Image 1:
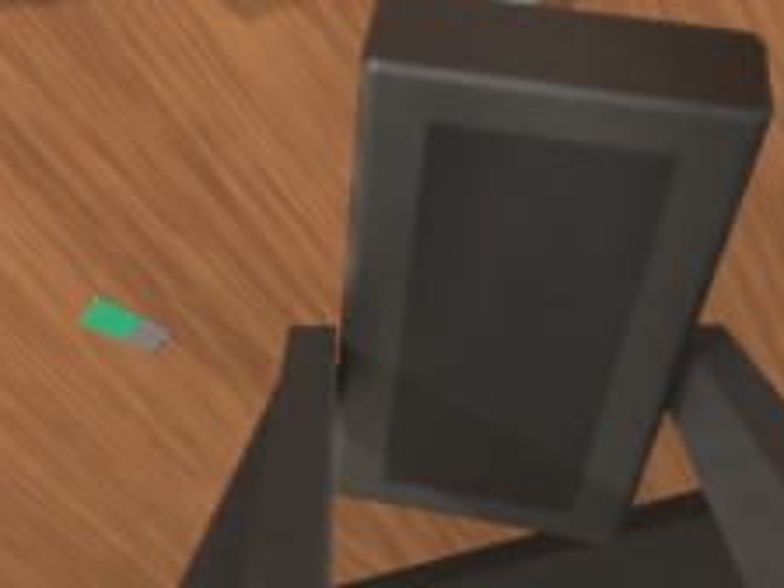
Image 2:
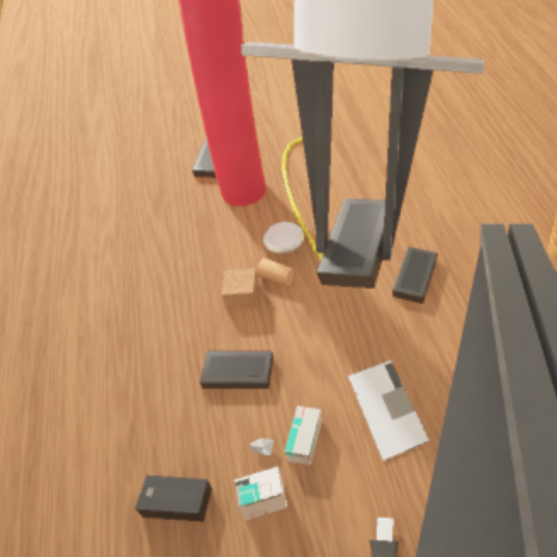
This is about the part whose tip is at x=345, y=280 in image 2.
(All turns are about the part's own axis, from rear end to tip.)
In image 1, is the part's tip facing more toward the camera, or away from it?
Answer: away
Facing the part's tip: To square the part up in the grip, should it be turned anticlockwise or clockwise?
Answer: clockwise
